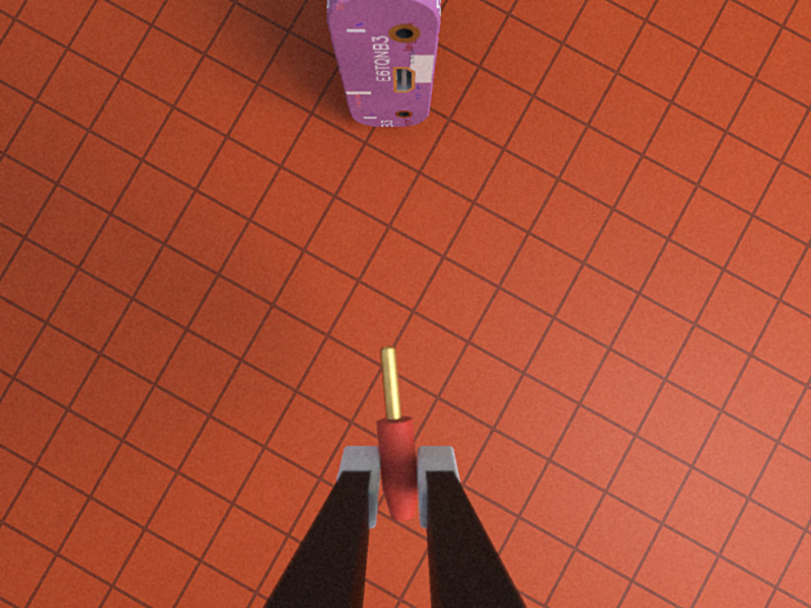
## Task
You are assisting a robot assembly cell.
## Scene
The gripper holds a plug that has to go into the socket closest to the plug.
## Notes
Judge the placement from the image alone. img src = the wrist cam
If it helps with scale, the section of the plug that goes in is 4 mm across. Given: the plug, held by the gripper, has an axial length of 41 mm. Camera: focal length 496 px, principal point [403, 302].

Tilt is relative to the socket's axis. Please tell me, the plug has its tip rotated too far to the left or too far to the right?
Too far to the left.

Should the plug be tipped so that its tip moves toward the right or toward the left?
Its tip should move toward the right.

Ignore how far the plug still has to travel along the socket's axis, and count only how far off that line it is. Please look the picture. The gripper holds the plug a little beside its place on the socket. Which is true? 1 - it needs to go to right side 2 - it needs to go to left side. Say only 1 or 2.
1

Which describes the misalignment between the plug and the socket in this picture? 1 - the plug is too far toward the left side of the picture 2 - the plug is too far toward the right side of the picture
1

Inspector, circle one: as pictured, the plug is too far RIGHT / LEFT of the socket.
Left

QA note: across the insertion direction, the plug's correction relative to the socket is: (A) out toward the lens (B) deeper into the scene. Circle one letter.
B

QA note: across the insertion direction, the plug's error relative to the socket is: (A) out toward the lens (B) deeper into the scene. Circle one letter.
A

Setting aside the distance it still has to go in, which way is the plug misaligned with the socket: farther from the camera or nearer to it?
Nearer
